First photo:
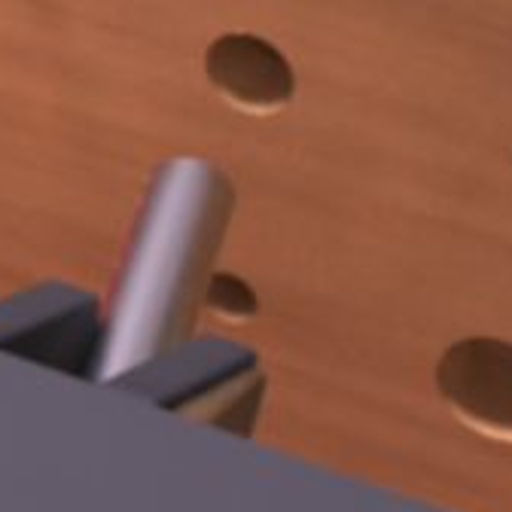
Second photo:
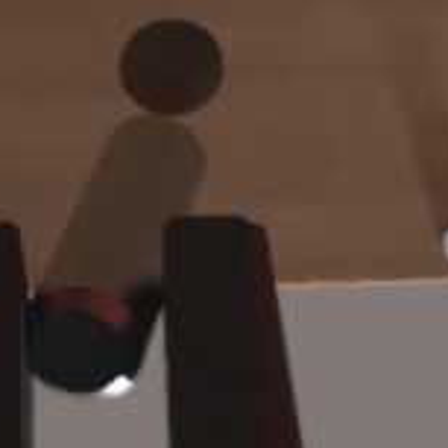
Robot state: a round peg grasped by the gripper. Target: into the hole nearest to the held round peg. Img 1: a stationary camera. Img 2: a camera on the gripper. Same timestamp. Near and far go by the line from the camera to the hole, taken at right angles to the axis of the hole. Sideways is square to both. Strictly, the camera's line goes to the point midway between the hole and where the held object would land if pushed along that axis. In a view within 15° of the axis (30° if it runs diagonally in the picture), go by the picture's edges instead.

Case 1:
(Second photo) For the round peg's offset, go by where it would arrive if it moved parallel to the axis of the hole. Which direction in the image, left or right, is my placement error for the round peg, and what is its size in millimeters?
Left, 1.9 mm

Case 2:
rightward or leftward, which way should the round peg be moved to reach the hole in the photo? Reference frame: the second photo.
rightward

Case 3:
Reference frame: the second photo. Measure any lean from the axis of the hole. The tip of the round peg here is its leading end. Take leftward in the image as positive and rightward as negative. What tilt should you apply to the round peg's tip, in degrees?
11°

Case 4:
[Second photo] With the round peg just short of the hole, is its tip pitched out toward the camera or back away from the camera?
Back away from the camera

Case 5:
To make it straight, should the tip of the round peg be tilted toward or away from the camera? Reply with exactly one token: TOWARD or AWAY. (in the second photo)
TOWARD
